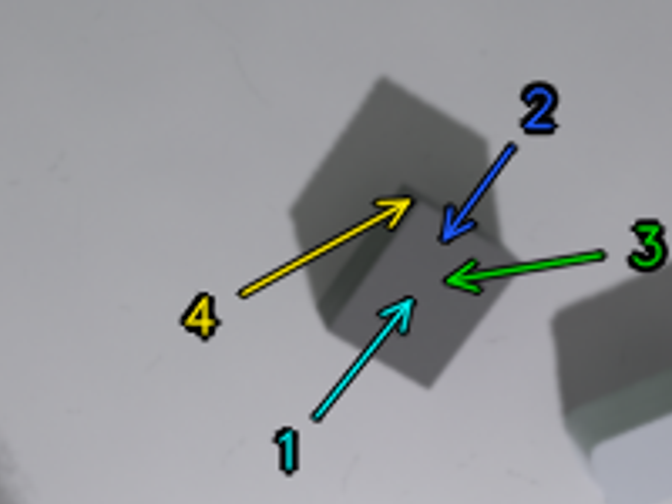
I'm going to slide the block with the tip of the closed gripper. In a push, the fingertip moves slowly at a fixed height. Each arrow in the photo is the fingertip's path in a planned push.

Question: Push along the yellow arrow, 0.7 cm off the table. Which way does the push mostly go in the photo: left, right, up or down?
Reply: right

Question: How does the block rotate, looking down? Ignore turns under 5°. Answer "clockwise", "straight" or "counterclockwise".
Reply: clockwise
